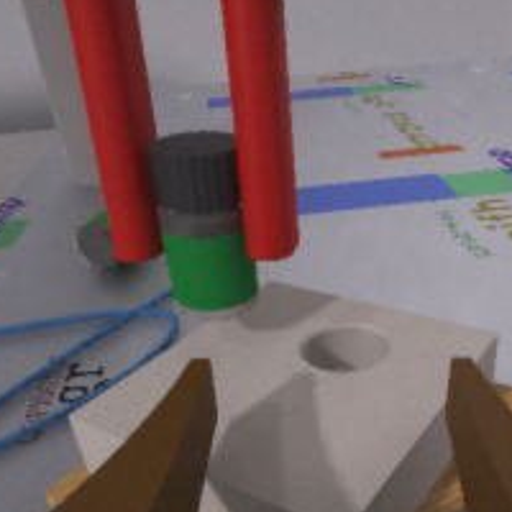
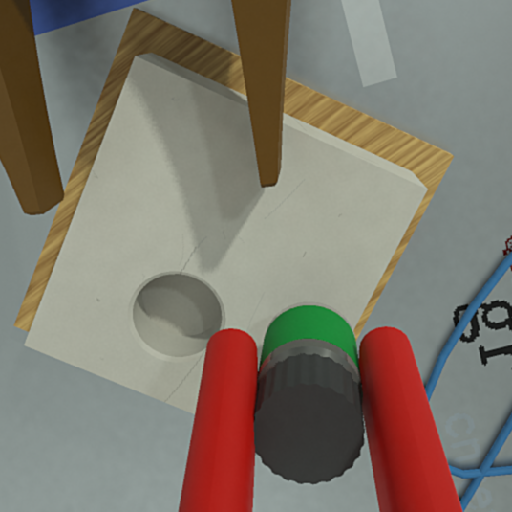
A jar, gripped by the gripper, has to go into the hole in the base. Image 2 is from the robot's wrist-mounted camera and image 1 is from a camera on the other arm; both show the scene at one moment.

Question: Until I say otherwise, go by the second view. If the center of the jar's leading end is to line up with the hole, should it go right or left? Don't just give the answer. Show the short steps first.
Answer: Leading end at (309, 341), hole at (176, 317)
Gap along the axis ≈ 10.8 mm
Pushed straight in, it lands at (308, 322)
Its miss has a component of 130.9 px right
Scale that way ≈ 4.08 px/mm
Offset = 130.9 / 4.08 = 32.1 mm
=> Left
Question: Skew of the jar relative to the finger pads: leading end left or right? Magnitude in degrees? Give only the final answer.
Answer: Right, 3 degrees
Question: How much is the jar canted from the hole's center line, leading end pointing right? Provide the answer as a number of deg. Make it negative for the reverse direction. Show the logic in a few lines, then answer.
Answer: Leading end at (309, 341)
30 mm back along its center line: (308, 407)
If it were straight, that would be at (316, 409)
The difference has a component of 8.0 px left
At about 5.28 px/mm, that's 8.0 / 5.28 = 1.5 mm
Its back end leans asin(1.5 / 30) = 3° that way, so its leading end points right
=> 3
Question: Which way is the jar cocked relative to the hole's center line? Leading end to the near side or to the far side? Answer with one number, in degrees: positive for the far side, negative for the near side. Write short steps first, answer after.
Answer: If it were straight, the jar would be seen about 25° from end-on
It's seen about 24° from end-on
Its back end leans 25 - 24 = 1° to the near side, so its leading end points to the far side
=> 1
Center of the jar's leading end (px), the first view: (217, 304)
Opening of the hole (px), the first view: (346, 345)
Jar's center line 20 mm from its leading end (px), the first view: (207, 229)
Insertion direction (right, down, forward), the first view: [0.06, 0.82, 0.56]
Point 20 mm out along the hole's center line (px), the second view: (163, 354)
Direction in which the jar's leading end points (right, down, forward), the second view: [0.06, -0.26, 0.96]
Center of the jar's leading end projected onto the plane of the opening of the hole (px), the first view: (224, 341)
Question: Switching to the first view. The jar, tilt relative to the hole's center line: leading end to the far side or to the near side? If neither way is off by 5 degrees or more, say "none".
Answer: none
